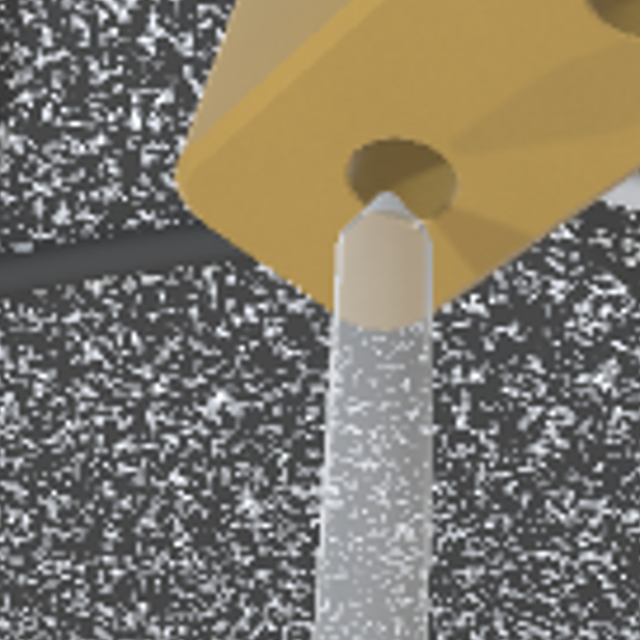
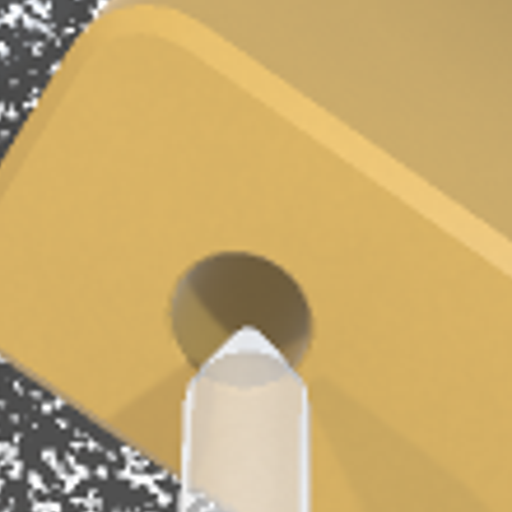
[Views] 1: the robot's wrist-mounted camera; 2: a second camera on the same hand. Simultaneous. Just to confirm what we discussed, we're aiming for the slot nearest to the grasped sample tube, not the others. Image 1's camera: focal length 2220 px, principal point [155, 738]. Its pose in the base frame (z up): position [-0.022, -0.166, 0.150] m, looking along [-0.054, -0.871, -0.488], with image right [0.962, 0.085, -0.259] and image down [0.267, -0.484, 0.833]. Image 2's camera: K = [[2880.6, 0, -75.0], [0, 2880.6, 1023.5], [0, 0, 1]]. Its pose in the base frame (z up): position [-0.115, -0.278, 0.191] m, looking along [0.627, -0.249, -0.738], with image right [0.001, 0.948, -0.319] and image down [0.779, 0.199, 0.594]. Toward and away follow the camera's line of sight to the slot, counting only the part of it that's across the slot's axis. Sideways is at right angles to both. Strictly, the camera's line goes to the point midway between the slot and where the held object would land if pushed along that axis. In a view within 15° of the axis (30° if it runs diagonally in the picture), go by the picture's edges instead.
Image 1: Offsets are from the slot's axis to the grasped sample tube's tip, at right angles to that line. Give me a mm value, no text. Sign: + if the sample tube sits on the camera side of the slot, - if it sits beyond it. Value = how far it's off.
1.6
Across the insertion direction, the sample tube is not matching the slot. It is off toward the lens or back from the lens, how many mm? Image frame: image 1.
Toward the lens, 1.6 mm.
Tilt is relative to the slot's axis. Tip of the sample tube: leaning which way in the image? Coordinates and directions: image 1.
Left
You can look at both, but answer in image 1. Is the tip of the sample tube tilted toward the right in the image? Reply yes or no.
no
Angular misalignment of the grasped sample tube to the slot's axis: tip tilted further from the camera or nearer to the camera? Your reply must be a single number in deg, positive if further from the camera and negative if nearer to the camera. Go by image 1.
14
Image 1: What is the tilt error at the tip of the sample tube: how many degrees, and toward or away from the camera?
14° away from the camera
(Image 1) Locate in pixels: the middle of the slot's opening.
[402, 183]
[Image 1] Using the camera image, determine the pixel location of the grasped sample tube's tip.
[386, 202]
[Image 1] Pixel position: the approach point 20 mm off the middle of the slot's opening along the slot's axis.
[356, 342]
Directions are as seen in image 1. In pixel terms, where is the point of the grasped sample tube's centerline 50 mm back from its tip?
[373, 572]
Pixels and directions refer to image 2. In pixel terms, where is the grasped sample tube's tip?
[248, 340]
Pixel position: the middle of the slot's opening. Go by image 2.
[239, 323]
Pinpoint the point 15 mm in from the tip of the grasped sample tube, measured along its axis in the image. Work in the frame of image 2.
[244, 468]
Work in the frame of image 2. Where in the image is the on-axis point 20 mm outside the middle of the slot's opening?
[167, 447]
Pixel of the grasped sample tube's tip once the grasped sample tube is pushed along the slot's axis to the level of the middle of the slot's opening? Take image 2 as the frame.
[262, 315]
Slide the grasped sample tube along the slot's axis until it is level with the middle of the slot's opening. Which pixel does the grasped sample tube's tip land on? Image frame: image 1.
[396, 167]
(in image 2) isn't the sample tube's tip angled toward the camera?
yes
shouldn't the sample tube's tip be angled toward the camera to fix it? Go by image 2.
no
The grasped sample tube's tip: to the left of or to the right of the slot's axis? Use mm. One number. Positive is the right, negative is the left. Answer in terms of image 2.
1.2
